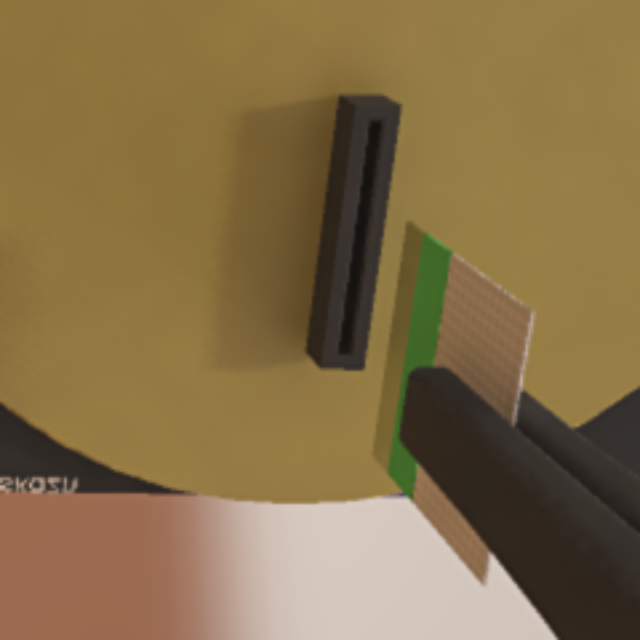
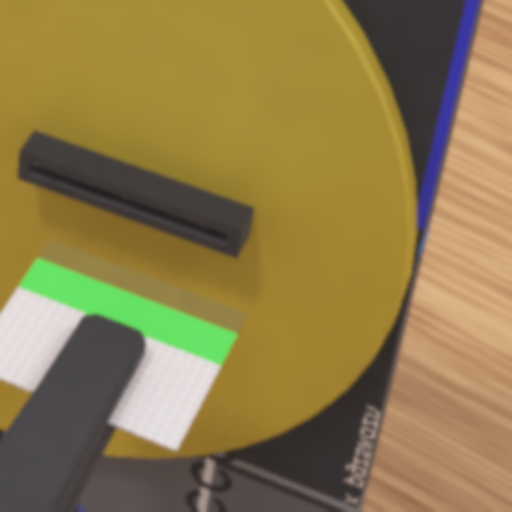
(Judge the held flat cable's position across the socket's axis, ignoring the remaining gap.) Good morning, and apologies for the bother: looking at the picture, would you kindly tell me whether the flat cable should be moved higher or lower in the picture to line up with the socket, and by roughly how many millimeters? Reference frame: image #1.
Higher, by 7.3 mm
